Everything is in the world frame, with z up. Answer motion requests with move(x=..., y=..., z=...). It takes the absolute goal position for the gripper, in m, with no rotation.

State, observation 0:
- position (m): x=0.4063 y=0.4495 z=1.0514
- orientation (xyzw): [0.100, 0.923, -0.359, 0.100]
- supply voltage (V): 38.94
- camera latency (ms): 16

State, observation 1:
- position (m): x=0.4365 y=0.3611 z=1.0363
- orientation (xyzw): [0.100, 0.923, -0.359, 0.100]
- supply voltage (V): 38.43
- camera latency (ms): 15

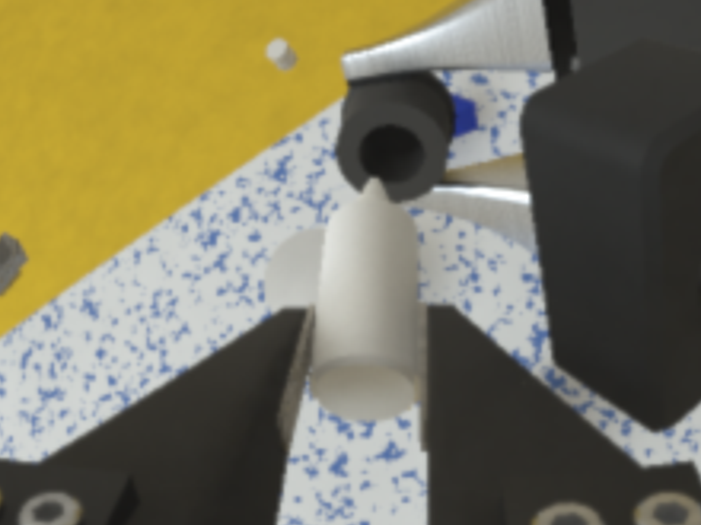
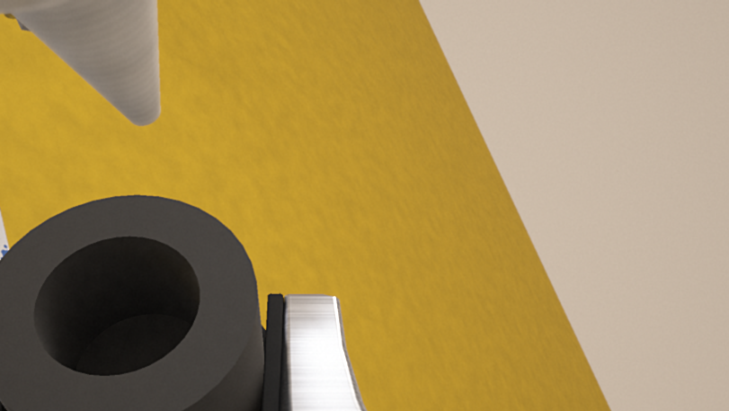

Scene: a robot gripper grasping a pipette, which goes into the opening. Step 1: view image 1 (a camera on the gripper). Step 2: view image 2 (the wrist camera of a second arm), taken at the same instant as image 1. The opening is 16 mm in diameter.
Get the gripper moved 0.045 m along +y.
move(x=0.4365, y=0.4061, z=1.0363)
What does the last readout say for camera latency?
15 ms
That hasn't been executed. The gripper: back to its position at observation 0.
move(x=0.4063, y=0.4495, z=1.0514)
